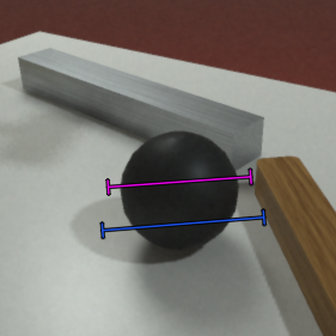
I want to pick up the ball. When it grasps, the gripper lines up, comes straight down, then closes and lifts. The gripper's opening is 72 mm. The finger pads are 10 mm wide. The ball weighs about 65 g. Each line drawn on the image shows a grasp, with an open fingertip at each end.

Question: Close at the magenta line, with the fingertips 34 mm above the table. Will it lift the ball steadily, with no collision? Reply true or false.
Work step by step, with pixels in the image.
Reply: Open fingertips: [108, 187] and [250, 176]
Way in: clear.
The fingers overlap it by 25 mm from their tips.
Width at the pads: 57 mm
Once gripped, the pads press on it about 10° from head-on.
Weight: about 65 g
Center of mass: [179, 190], 1 mm horizontally from the middle of where it's gripped
The pads can hold that.
Answer: true
